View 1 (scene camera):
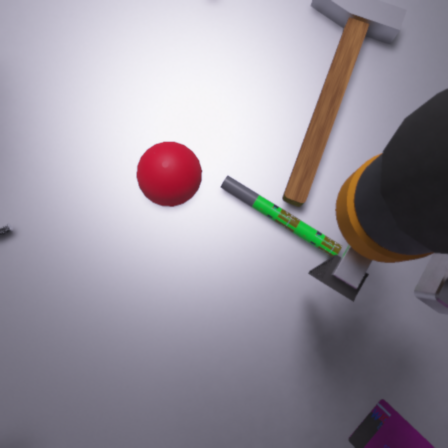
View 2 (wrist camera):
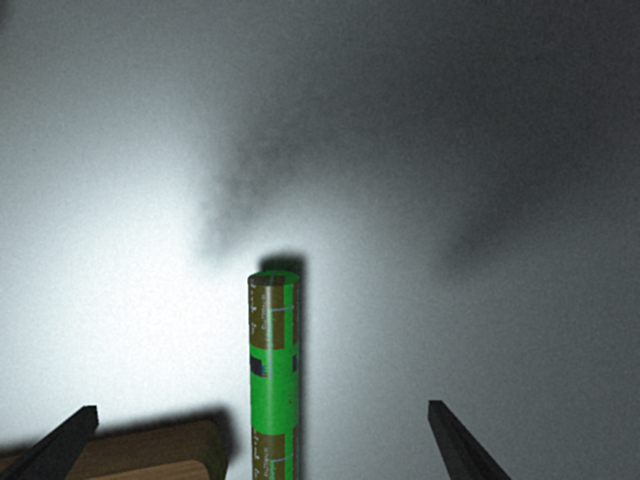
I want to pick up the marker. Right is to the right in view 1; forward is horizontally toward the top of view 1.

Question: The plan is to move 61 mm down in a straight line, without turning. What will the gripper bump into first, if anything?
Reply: The table
